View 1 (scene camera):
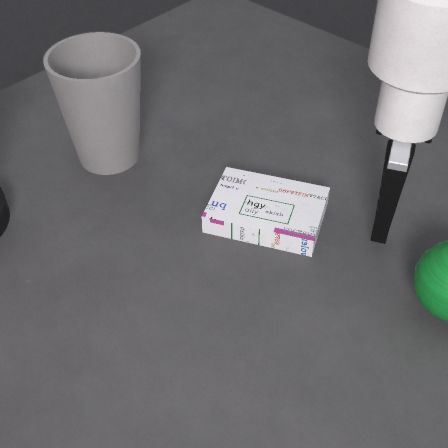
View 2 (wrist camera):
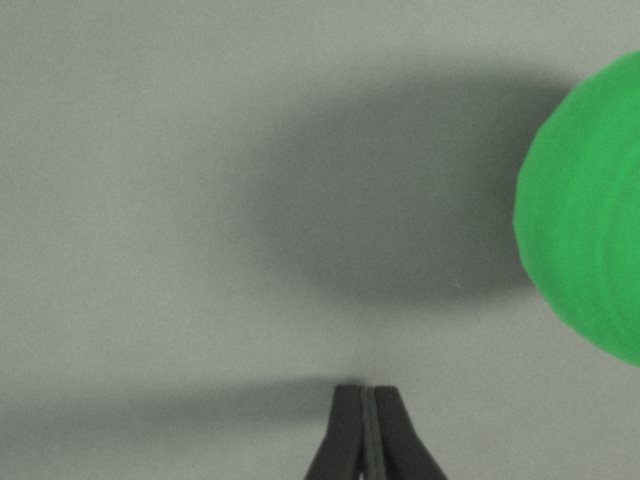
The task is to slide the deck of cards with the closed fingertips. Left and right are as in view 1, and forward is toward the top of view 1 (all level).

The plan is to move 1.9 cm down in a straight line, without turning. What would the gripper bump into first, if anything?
The table
